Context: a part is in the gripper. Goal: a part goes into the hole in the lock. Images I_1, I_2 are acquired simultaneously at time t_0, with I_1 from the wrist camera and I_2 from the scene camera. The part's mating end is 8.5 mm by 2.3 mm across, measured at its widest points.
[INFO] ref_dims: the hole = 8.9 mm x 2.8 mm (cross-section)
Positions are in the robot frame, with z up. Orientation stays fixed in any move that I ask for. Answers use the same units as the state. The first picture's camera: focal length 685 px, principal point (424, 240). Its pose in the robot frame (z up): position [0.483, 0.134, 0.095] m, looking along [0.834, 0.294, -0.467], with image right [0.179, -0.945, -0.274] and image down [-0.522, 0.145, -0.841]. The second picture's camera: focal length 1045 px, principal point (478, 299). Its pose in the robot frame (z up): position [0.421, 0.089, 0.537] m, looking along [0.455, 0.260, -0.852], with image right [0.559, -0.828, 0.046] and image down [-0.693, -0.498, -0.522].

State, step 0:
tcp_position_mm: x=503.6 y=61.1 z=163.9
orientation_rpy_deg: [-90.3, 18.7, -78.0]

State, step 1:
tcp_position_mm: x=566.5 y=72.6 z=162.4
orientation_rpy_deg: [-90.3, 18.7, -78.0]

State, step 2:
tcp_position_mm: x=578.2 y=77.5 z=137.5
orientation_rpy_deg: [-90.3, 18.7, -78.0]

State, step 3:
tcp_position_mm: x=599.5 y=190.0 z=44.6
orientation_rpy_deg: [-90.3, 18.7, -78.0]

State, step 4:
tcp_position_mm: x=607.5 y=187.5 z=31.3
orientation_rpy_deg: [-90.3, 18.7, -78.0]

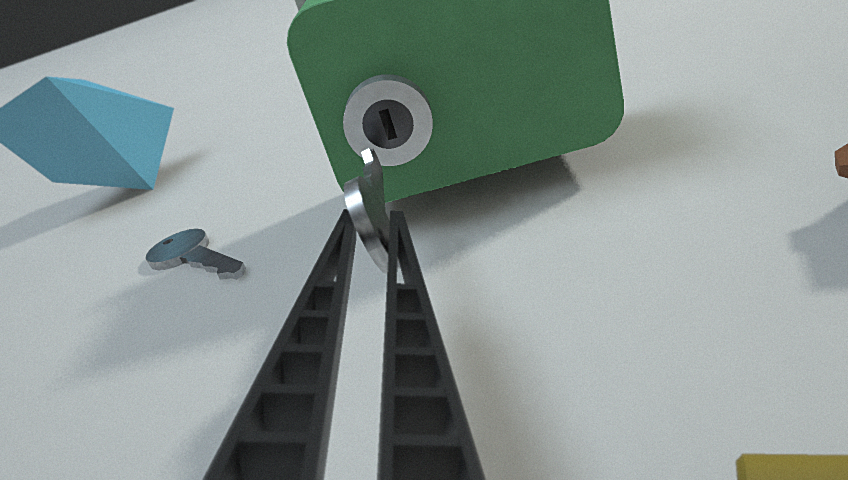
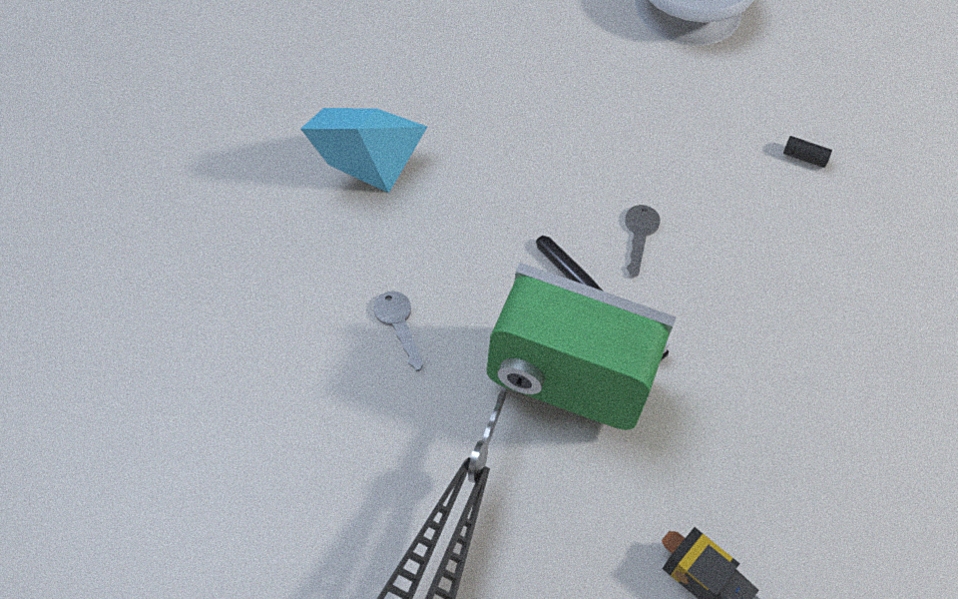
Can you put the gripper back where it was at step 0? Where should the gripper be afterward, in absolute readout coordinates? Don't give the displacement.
x=503.6 y=61.1 z=163.9
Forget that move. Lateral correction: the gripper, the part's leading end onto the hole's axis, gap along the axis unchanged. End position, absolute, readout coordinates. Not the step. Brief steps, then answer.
Now at x=607.5 y=187.5 z=31.3
Move by x=1.4 y=-6.2 z=5.1
x: 607.5 + 1.4 = 608.9
y: 187.5 - 6.2 = 181.3
z: 31.3 + 5.1 = 36.4
=> x=608.9 y=181.3 z=36.4
